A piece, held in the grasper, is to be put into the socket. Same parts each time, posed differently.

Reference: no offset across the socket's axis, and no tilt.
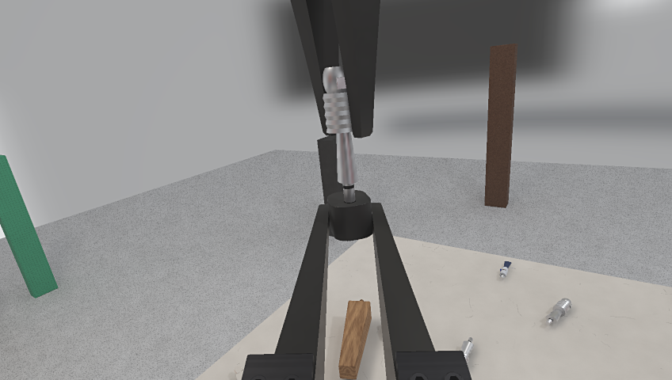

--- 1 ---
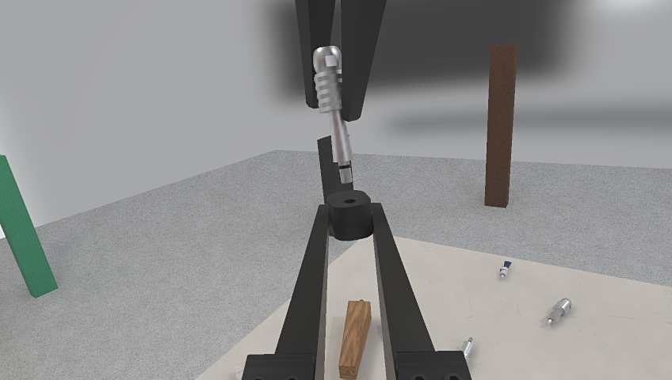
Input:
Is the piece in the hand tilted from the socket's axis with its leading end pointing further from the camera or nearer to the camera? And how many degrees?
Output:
9 degrees nearer

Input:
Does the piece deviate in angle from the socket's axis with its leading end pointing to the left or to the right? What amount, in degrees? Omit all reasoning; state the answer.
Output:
3 degrees right

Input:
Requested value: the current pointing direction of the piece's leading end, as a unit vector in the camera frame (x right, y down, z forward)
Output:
[0.16, 0.98, 0.14]

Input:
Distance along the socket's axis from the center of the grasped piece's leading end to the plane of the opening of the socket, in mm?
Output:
8.6 mm

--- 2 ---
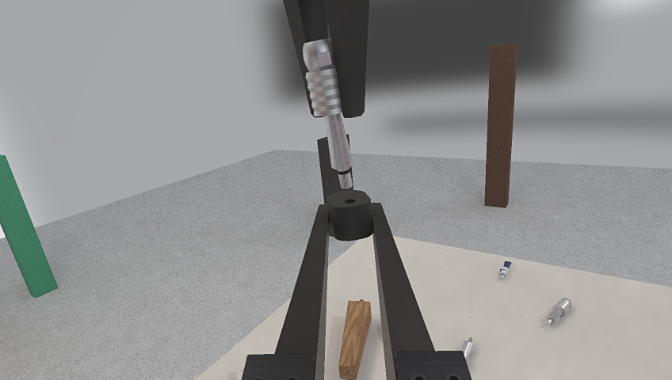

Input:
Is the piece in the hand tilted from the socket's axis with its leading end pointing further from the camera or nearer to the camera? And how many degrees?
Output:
5 degrees further

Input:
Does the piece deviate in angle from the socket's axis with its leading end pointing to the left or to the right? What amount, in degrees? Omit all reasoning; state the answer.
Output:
5 degrees right

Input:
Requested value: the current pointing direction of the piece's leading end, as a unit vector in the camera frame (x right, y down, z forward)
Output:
[0.19, 0.91, 0.37]

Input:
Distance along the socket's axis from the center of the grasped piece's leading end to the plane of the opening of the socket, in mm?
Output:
9.6 mm

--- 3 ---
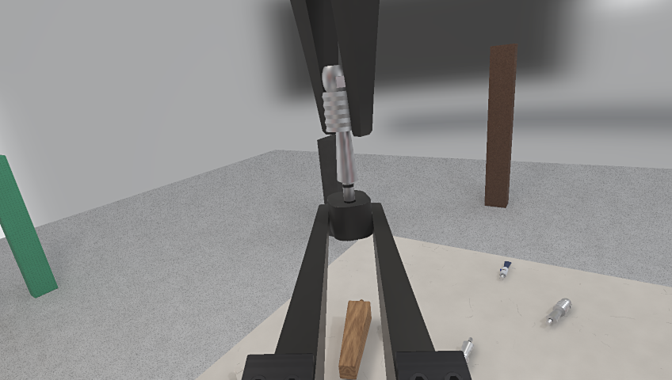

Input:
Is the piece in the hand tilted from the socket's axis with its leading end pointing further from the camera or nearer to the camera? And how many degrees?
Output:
0 degrees

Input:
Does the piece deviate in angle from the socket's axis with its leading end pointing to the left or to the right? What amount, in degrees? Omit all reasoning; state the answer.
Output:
0 degrees

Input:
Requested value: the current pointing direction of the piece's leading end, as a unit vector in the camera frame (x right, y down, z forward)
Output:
[0.10, 0.95, 0.30]

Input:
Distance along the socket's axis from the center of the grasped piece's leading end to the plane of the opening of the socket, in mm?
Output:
0.7 mm

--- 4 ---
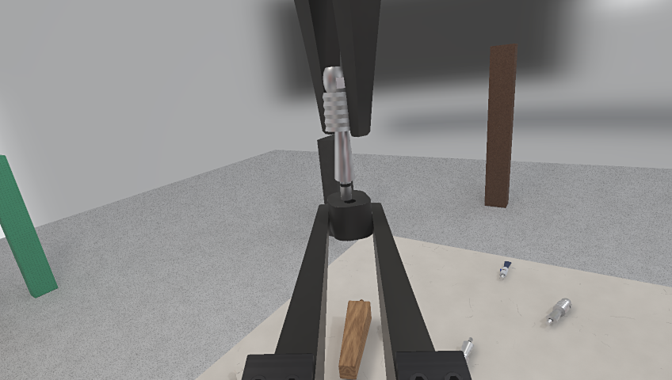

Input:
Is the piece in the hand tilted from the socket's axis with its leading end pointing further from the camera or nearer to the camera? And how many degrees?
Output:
1 degree nearer

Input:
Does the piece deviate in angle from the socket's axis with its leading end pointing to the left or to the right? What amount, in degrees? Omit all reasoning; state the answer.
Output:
2 degrees left

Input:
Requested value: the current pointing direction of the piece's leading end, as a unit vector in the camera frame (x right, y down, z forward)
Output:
[0.07, 0.96, 0.28]

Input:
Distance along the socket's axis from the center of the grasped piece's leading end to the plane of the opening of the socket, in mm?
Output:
0.2 mm

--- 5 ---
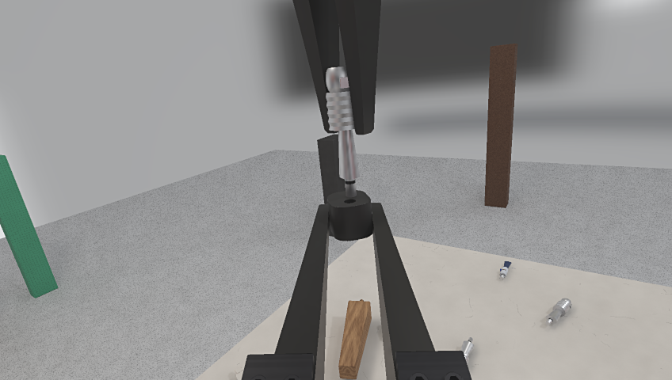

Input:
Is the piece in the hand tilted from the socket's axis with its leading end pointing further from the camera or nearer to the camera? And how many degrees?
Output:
0 degrees

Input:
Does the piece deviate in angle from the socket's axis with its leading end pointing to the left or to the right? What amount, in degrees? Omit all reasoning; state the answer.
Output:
0 degrees

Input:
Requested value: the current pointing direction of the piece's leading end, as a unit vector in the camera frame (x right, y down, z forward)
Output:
[0.10, 0.95, 0.30]

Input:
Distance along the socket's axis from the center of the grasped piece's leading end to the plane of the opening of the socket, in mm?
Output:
0.2 mm

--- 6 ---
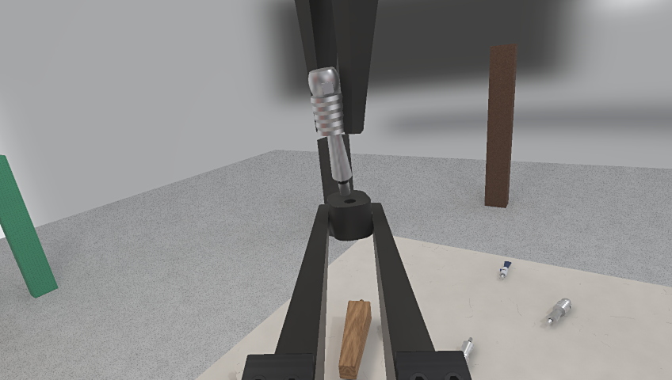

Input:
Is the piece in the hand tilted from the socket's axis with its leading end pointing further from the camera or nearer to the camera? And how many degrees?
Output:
9 degrees further

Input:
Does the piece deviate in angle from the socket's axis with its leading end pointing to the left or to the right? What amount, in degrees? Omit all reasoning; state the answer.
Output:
5 degrees right

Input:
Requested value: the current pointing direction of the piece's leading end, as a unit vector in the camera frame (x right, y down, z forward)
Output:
[0.17, 0.88, 0.44]

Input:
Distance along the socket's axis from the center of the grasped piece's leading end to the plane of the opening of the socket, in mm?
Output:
0.6 mm

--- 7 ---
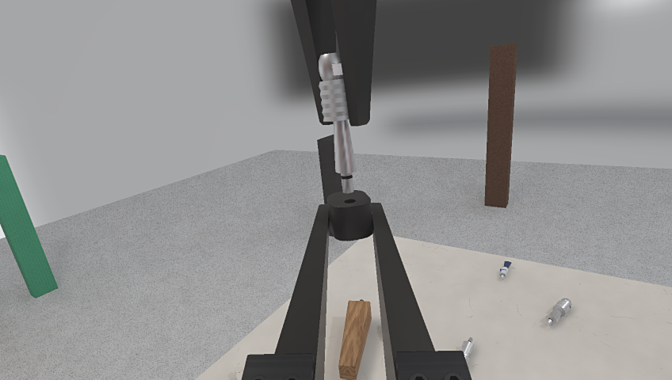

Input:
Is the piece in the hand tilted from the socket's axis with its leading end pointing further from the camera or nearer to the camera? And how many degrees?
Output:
2 degrees nearer

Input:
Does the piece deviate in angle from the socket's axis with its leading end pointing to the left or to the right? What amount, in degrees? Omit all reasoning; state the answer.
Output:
1 degree right

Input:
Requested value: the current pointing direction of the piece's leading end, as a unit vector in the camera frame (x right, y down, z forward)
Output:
[0.11, 0.96, 0.27]

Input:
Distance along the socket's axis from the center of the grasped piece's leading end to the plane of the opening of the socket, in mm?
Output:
5.0 mm
